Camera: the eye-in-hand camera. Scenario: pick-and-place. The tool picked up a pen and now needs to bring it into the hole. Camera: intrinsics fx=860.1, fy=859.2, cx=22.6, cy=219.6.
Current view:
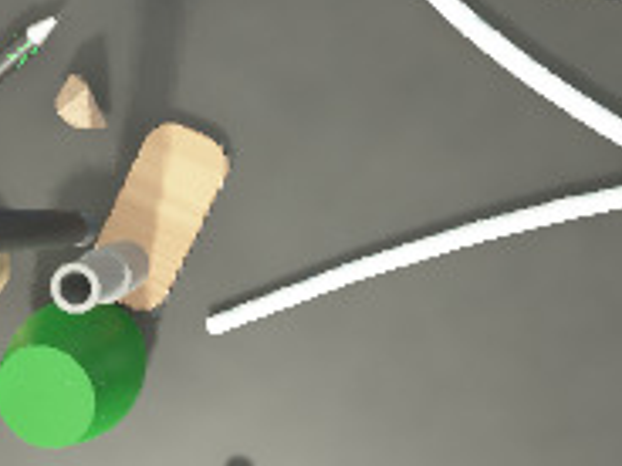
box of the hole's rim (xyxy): [58, 270, 91, 305]
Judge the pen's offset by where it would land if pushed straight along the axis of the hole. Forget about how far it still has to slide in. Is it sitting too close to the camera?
Yes
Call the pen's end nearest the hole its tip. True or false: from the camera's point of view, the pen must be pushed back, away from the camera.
True
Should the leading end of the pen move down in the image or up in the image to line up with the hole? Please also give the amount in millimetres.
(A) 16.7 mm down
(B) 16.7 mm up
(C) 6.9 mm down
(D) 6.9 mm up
A
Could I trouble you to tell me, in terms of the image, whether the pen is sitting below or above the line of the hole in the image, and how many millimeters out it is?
Above, 16.7 mm
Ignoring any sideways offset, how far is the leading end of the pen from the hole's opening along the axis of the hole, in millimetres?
Hard to tell at this size: about 4 to 32 mm. A closer look would help.
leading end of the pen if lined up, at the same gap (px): [65, 292]
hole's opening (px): [75, 288]
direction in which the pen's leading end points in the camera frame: [0.38, 0.00, 0.92]
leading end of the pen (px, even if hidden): [81, 228]
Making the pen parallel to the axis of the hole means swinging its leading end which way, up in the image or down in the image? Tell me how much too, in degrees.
4 degrees up
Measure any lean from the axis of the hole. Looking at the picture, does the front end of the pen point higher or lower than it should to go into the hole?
lower
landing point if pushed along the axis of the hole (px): [90, 226]
